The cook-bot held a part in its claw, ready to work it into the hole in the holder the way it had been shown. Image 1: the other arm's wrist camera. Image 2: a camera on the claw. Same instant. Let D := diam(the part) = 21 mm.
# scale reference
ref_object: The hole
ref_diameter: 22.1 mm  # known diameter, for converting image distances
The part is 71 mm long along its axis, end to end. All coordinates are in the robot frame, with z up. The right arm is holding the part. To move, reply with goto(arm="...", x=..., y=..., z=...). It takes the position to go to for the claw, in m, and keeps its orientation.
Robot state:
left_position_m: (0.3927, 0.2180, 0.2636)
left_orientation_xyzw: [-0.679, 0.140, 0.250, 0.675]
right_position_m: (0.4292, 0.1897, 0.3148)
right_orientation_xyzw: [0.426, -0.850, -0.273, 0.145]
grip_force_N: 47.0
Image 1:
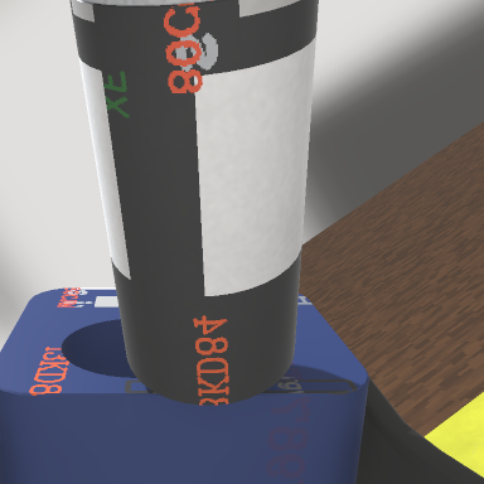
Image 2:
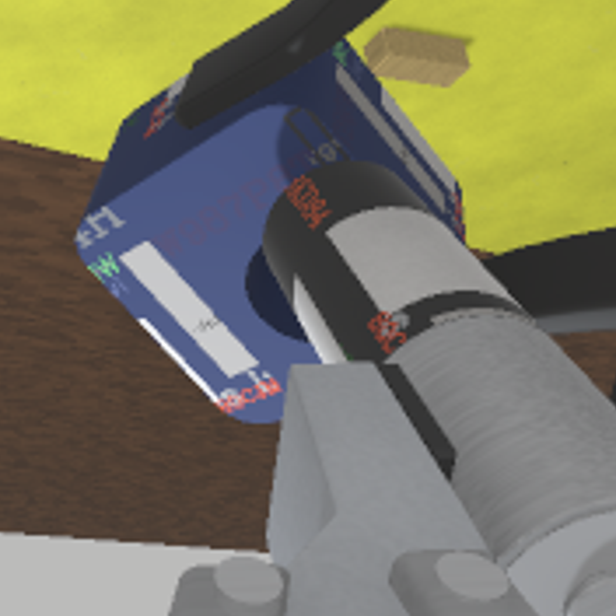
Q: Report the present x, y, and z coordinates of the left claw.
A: (0.3927, 0.2180, 0.2636)
